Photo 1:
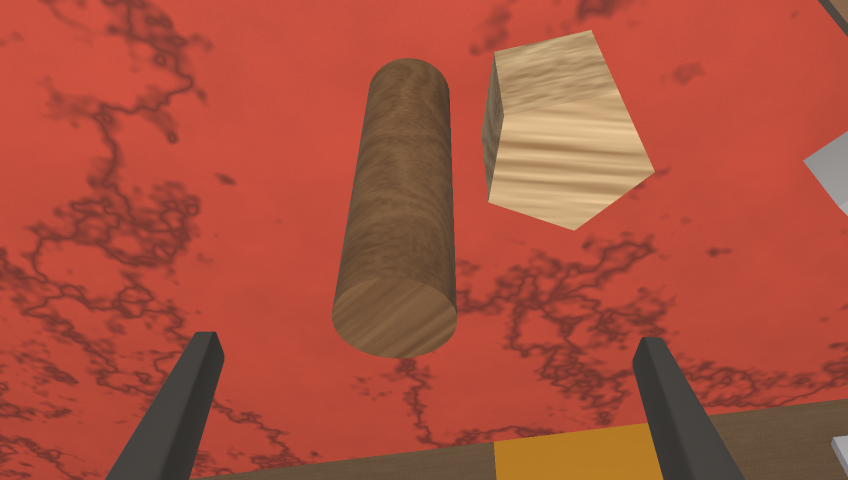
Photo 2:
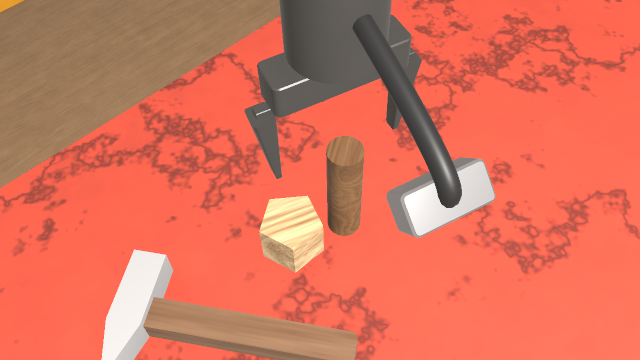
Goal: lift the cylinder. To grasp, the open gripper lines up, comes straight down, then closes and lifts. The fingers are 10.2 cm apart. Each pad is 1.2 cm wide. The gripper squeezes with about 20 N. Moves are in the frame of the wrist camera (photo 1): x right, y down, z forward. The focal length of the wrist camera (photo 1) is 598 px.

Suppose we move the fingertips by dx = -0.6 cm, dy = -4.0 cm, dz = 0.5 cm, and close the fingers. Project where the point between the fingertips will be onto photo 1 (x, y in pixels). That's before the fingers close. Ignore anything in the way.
[405, 183]

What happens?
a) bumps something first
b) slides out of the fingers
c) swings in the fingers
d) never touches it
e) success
d
